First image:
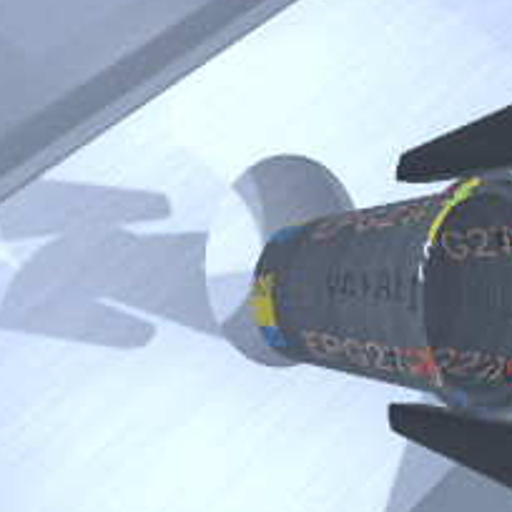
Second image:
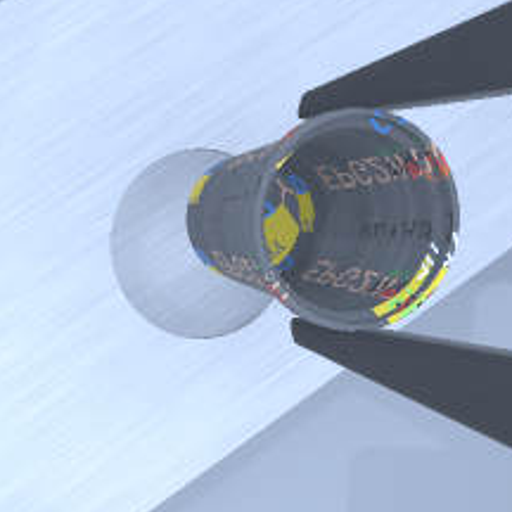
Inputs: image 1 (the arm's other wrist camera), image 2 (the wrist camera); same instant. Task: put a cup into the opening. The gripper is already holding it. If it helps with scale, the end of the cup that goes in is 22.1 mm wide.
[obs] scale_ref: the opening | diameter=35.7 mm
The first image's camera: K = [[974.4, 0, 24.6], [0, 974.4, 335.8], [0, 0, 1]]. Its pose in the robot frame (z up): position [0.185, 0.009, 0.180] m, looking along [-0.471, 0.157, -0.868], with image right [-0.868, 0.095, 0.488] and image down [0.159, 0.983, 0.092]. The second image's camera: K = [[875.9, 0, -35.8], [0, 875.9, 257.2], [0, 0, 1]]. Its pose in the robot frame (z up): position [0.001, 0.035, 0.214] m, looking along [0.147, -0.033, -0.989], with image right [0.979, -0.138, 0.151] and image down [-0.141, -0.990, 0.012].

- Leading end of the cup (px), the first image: [304, 291]
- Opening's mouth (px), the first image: [288, 262]
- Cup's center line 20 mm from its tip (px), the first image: [409, 293]
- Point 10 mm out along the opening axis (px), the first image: [334, 263]
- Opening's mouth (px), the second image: [202, 243]
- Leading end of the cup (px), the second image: [245, 218]
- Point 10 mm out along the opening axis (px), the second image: [225, 243]
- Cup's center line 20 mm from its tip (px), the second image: [305, 219]
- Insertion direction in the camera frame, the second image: [-0.15, -0.01, 0.99]
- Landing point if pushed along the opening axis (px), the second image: [224, 219]
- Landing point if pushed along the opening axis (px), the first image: [267, 289]
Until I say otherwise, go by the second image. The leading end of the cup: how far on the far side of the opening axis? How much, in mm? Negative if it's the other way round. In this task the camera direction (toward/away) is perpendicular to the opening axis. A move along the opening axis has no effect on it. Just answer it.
4.5
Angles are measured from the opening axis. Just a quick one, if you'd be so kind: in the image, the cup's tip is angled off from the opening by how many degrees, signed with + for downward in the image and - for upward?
-2°
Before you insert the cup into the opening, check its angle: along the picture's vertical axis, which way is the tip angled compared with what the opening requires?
Up
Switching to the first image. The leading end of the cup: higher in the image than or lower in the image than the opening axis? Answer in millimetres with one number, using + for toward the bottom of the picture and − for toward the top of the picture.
4.7
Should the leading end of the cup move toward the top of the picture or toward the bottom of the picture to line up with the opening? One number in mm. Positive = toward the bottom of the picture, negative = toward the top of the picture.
-4.7
